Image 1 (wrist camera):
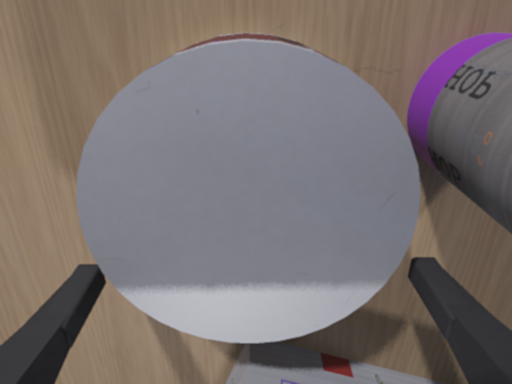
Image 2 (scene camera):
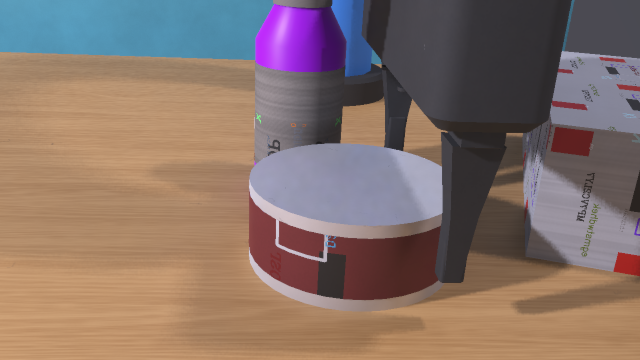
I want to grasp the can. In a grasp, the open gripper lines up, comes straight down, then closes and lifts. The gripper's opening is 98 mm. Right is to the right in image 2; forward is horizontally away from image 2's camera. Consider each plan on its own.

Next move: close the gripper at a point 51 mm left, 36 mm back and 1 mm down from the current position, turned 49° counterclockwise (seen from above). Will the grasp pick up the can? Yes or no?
No

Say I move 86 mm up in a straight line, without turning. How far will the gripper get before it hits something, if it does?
All the way

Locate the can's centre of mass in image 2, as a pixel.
[351, 217]

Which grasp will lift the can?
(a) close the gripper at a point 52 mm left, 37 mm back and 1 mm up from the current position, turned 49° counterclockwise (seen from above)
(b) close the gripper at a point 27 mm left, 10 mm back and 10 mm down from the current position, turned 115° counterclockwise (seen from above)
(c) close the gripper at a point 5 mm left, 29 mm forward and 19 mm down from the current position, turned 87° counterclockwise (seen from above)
(b)

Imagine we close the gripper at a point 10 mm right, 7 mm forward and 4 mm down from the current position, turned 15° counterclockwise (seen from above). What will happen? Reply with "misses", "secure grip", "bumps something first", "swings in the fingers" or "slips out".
slips out

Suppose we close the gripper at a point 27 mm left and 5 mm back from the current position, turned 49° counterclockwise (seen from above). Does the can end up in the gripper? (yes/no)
yes

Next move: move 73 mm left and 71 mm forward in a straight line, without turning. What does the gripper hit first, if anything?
The can

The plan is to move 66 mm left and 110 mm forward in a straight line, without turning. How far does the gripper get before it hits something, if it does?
About 10 mm
